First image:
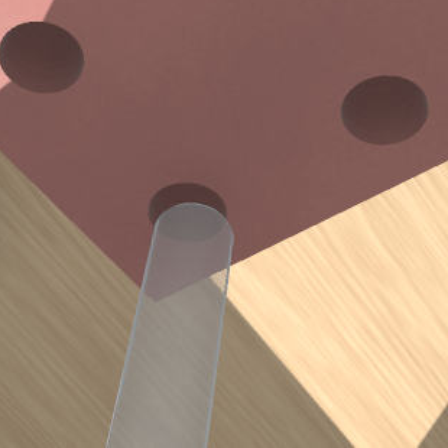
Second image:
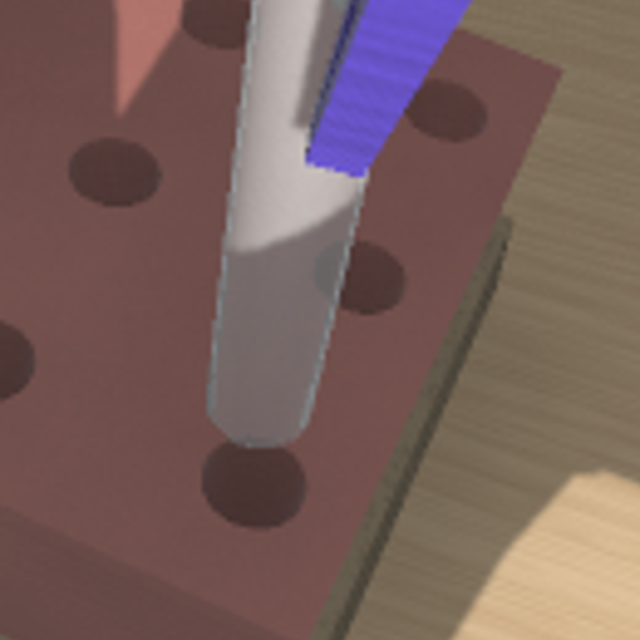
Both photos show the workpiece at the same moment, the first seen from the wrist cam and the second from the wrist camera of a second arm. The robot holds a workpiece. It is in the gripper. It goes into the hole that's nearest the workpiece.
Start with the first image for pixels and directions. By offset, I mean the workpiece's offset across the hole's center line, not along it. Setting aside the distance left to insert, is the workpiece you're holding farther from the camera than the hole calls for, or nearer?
Nearer
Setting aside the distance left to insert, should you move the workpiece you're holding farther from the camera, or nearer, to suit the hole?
Farther
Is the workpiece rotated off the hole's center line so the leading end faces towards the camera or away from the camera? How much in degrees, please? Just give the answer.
0°
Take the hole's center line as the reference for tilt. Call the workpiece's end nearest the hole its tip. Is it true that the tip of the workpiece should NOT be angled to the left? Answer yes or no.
no
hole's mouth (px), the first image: (187, 213)
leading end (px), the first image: (194, 230)
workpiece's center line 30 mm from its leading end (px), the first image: (164, 402)
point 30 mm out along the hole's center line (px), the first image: (175, 373)
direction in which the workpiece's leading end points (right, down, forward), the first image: [0.15, -0.55, 0.83]
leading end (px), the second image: (258, 408)
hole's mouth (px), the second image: (254, 482)
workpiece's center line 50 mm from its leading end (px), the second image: (321, 51)
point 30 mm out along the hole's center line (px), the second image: (305, 313)
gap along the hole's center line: 8 mm
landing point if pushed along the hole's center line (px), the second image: (246, 448)
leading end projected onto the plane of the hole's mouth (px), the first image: (197, 192)
